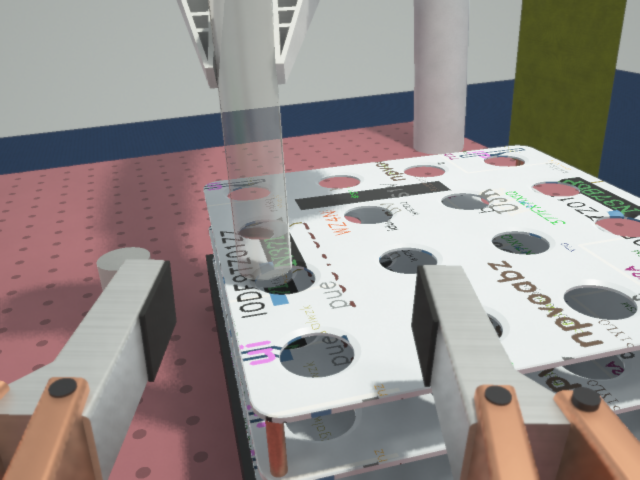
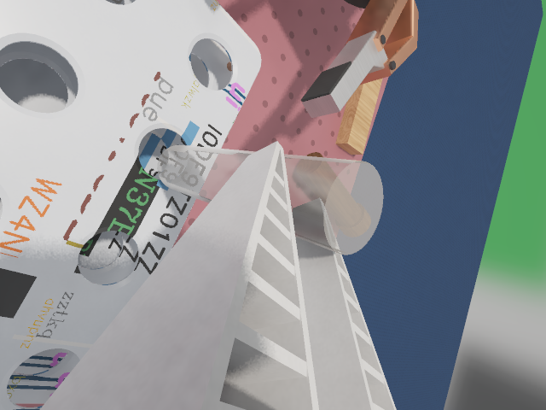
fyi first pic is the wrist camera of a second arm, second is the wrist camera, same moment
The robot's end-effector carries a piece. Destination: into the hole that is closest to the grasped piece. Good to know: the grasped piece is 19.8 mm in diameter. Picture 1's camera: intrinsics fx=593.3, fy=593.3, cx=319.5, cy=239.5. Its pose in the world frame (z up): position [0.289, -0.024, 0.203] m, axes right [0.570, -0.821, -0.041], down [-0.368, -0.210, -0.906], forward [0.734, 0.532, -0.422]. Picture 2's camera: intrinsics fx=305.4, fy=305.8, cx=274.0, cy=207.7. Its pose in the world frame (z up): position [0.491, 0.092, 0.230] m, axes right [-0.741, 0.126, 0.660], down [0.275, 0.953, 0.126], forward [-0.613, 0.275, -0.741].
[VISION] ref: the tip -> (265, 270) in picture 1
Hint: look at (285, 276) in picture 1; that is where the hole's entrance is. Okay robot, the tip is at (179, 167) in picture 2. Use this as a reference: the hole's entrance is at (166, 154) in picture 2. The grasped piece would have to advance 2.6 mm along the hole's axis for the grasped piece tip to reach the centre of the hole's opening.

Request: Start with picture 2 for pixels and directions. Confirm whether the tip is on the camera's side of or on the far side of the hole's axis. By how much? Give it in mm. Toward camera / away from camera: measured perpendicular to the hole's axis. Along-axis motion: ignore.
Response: Far side, 5 mm

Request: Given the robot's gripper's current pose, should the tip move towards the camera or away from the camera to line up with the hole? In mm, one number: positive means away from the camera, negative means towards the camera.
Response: -5

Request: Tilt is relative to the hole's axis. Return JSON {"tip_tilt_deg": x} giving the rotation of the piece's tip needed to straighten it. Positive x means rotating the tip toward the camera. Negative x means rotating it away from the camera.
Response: {"tip_tilt_deg": 2}

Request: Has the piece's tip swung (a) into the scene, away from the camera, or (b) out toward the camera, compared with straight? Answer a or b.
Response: a

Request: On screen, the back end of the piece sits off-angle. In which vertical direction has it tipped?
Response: Down

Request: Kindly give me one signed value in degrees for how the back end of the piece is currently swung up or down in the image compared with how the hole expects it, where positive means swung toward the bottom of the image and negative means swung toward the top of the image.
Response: +4°
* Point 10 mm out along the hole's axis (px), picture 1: (283, 252)
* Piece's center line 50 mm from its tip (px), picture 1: (252, 135)
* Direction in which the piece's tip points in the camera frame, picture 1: [0.05, 0.93, 0.35]
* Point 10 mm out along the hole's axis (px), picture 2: (175, 154)
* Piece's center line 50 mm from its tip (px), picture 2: (240, 182)
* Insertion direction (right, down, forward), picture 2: [-0.66, -0.13, 0.74]
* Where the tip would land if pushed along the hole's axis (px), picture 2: (176, 167)
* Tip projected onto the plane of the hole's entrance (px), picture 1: (266, 276)

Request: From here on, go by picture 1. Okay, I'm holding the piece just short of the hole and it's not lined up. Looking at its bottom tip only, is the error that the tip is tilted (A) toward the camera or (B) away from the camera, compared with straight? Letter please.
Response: A

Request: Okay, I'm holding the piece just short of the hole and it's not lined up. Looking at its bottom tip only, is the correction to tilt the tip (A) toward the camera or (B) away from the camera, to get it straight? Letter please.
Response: B

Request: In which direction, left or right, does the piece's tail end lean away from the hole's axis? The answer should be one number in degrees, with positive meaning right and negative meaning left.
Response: 0

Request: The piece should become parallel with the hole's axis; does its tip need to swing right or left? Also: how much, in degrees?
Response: 0 degrees
